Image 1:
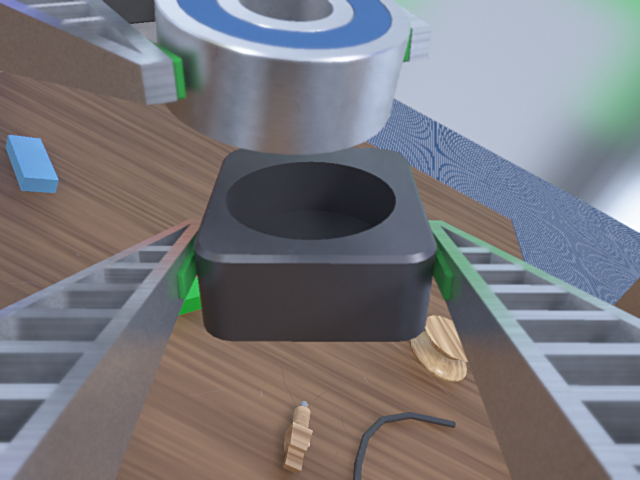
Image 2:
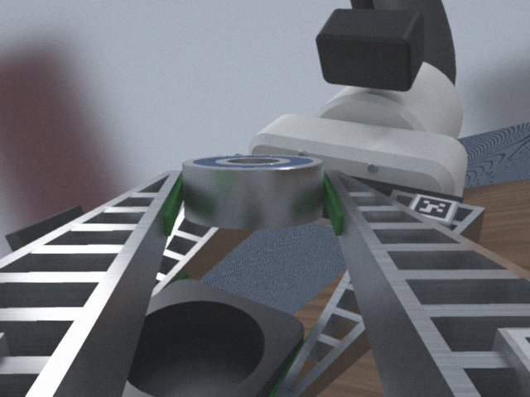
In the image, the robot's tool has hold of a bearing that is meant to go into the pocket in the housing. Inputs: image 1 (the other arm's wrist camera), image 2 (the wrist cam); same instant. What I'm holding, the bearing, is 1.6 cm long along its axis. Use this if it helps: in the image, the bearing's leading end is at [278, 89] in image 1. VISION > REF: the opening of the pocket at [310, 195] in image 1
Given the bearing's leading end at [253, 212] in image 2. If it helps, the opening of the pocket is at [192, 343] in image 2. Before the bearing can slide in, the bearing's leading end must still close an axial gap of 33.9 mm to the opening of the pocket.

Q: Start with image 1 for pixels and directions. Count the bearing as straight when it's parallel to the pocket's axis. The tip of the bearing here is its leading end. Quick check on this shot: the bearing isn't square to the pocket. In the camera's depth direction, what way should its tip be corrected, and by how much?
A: Toward the camera, 11°
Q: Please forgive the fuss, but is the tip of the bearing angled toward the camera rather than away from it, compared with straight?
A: No
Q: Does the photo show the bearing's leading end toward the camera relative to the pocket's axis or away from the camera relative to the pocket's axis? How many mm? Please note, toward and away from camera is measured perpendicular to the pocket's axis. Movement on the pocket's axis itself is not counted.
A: 24 mm toward
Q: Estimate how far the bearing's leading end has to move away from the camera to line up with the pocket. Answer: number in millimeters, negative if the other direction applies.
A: 24
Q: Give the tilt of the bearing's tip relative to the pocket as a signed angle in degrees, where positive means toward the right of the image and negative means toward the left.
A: -7°
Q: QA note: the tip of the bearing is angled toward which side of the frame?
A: Left
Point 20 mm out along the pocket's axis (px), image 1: [310, 118]
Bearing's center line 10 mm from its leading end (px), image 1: [283, 36]
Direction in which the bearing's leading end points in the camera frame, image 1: [-0.13, 0.74, 0.66]
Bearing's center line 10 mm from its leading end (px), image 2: [253, 179]
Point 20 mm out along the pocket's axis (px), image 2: [188, 285]
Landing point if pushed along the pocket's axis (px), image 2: [254, 306]
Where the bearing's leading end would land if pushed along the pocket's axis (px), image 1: [282, 248]
